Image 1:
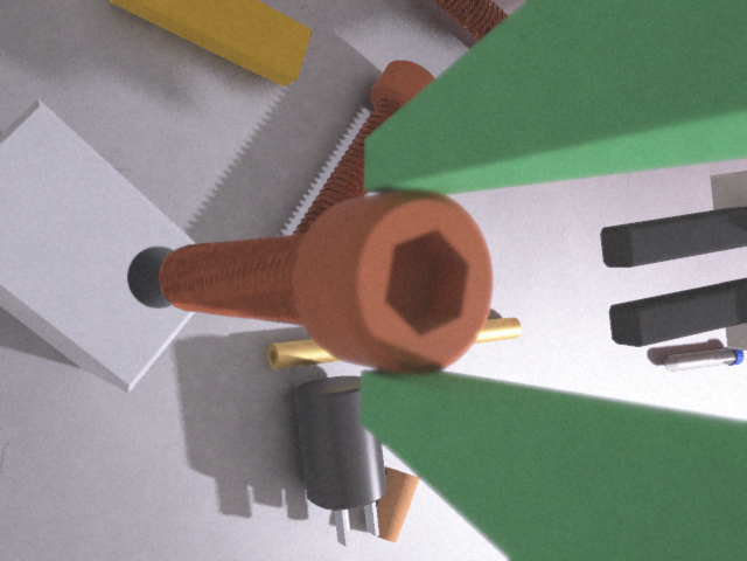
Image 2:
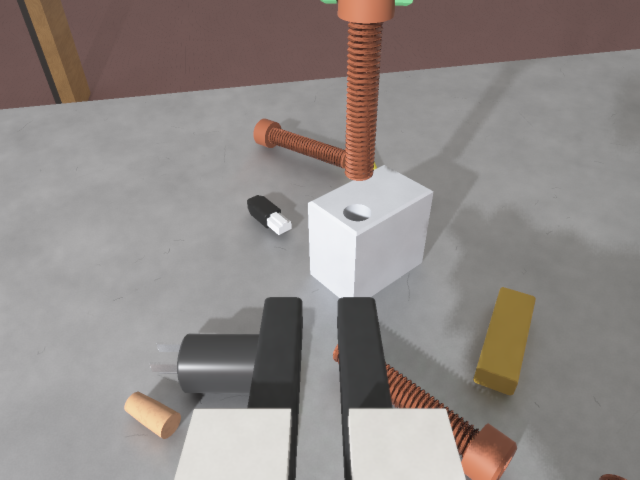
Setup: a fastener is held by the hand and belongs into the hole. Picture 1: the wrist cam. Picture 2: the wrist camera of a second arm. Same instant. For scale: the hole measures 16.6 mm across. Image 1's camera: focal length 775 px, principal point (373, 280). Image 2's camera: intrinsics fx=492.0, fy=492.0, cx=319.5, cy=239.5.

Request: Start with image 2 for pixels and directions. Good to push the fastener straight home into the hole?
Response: Yes. It's lined up and straight, so push it straight in.
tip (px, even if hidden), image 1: (190, 277)
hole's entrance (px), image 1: (158, 277)
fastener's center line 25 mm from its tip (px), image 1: (229, 278)
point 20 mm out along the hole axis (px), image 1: (182, 277)
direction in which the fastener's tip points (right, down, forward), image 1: [-0.52, -0.01, 0.85]
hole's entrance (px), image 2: (357, 212)
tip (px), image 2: (359, 173)
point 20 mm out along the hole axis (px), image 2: (358, 183)
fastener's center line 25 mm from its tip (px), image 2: (360, 132)
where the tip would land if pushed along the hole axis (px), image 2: (357, 212)
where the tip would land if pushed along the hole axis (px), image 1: (158, 277)
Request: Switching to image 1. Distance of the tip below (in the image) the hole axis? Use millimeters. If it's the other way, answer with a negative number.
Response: 0
